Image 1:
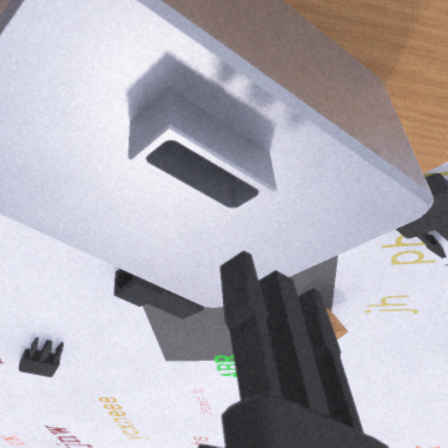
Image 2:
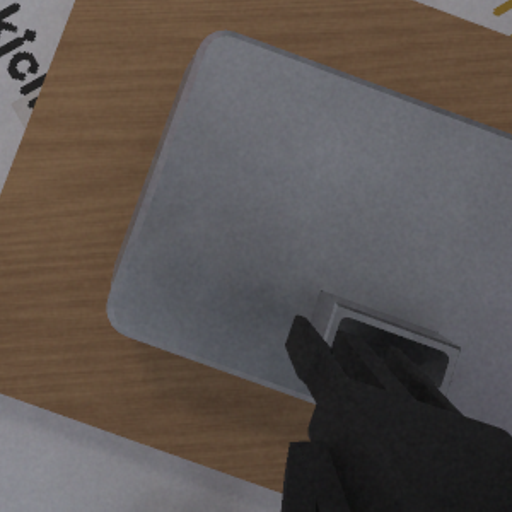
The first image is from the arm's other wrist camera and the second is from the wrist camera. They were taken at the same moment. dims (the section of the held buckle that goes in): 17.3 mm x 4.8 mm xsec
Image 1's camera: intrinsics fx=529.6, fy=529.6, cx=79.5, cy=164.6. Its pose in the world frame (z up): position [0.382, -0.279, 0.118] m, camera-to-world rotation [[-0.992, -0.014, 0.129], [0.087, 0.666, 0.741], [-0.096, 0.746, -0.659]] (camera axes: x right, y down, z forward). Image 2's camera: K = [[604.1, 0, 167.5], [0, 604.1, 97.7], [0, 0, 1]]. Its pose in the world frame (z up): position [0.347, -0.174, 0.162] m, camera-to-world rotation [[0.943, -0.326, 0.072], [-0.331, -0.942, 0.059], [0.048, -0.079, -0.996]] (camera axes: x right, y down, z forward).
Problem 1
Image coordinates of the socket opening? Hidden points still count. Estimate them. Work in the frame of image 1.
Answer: (203, 176)
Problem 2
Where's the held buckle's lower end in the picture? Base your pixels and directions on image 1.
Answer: (270, 279)
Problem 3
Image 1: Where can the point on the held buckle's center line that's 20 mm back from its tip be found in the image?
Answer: (304, 423)
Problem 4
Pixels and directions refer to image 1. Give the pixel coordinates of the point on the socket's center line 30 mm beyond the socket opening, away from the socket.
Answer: (218, 379)
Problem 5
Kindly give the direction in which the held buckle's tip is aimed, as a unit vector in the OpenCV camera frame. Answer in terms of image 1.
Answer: [0.07, -0.67, 0.74]
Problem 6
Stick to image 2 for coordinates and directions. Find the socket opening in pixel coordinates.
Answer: (390, 353)
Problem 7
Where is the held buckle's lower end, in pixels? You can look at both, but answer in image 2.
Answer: (342, 348)
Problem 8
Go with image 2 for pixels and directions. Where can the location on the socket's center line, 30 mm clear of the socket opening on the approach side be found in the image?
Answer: (505, 447)
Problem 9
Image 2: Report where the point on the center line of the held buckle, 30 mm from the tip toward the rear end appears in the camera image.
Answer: (456, 498)
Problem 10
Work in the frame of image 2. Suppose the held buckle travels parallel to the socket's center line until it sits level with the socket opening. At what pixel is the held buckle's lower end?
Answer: (316, 322)
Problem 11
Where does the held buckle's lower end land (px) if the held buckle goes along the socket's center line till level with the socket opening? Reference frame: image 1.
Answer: (259, 212)
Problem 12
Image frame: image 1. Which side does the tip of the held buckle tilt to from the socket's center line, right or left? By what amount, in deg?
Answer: left, 3 degrees
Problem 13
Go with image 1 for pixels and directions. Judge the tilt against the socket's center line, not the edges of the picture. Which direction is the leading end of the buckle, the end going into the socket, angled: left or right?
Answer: left
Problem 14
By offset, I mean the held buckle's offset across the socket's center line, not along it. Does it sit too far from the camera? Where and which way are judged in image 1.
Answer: Yes.
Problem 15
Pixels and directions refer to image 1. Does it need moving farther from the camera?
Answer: No.
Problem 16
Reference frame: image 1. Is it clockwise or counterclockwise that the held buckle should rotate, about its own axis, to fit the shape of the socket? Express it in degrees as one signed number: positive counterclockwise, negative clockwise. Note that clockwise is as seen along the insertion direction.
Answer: -1
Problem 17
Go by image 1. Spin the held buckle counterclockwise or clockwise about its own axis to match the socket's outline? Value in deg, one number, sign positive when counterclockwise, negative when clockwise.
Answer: -1
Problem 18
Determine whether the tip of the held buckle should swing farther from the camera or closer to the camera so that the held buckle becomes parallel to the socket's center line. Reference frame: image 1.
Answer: closer
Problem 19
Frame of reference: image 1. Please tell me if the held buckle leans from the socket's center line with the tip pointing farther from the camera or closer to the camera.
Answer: farther
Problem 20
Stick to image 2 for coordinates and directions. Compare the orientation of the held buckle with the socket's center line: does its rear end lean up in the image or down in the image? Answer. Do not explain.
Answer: down
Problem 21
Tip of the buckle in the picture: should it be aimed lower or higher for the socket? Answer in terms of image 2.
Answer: lower
